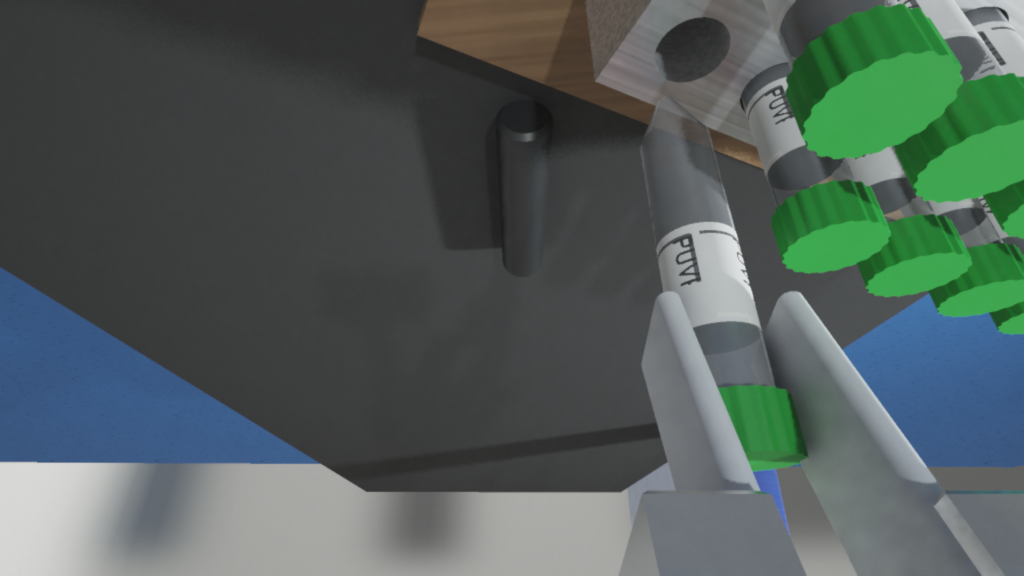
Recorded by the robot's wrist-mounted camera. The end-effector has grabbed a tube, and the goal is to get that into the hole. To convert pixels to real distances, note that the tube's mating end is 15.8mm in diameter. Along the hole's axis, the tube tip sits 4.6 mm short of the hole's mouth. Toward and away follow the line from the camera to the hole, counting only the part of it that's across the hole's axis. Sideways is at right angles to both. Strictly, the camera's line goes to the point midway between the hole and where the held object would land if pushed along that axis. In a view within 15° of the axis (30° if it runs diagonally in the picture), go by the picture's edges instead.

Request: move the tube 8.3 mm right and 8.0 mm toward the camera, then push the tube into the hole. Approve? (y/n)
Yes. It's already straight, so go ahead.

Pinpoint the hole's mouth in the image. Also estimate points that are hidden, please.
(691, 51)

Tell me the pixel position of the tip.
(665, 102)

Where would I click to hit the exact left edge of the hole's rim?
(654, 65)

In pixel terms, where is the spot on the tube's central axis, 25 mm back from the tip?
(682, 179)

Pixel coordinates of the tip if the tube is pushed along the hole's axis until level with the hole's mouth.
(663, 90)
